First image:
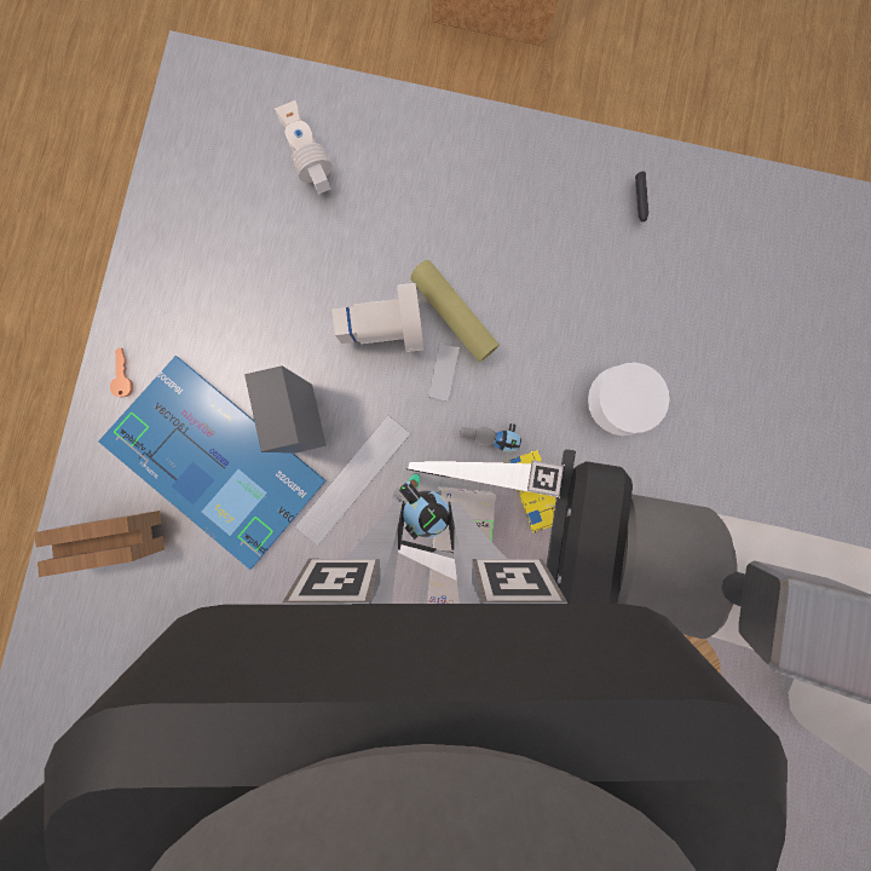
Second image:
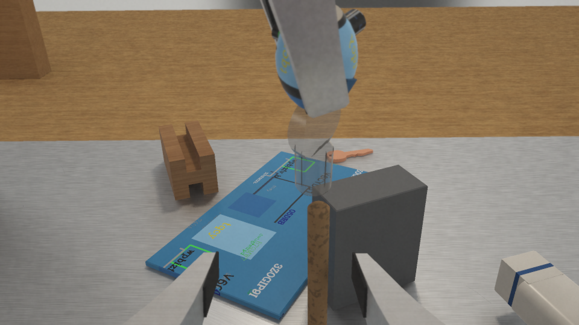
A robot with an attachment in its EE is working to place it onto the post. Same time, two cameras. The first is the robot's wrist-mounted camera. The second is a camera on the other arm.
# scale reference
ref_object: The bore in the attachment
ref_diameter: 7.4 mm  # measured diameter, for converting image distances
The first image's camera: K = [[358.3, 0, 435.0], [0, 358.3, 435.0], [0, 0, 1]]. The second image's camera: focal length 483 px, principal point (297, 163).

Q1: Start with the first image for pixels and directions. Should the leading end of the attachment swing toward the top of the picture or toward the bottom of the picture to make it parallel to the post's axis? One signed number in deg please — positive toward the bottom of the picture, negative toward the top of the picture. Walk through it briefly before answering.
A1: Leading end at (402, 496)
50 mm back along its center line: (429, 515)
If it were straight, that would be at (394, 510)
The difference has a component of 6.6 px toward the bottom of the picture
At about 2.4 px/mm, that's 6.6 / 2.4 = 2.8 mm
Its tail end leans asin(2.8 / 50) = 3° that way, so its leading end points toward the top of the picture
So: 3
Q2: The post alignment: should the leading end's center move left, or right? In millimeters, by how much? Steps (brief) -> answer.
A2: Leading end at (402, 496), post at (408, 493)
Gap along the axis ≈ 6.2 mm
Pushed straight on, it lands at (403, 495)
Its miss has a component of 5.6 px left
Scale that way ≈ 1.74 px/mm
Offset = 5.6 / 1.74 = 3.2 mm
So: 3.2 mm right
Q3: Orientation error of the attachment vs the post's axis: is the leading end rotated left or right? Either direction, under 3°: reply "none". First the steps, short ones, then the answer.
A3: Leading end at (402, 496)
50 mm back along its center line: (429, 515)
If it were straight, that would be at (394, 510)
The difference has a component of 34.9 px right
At about 2.37 px/mm, that's 34.9 / 2.37 = 14.7 mm
Its tail end leans asin(14.7 / 50) = 17° that way, so its leading end points left
So: left
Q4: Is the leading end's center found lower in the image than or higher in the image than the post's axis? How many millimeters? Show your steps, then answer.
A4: Leading end at (402, 496), post at (408, 493)
Gap along the axis ≈ 6.2 mm
Pushed straight on, it lands at (403, 495)
Its miss has a component of 1.8 px toward the bottom of the picture
Scale that way ≈ 1.75 px/mm
Offset = 1.8 / 1.75 = 1.0 mm
So: 1.0 mm lower
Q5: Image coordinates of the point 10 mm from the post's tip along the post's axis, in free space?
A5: (407, 495)
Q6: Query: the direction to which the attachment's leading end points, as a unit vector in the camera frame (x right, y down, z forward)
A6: [-0.32, 0.00, 0.95]
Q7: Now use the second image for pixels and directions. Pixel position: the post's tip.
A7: (318, 205)
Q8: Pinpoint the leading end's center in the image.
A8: (313, 183)
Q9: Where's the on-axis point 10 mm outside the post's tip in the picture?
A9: (319, 177)
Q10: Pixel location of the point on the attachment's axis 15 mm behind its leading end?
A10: (314, 148)
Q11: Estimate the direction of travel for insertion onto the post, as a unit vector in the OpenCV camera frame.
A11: [0.01, 0.88, 0.48]
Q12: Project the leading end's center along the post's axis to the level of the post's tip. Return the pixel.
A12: (313, 200)
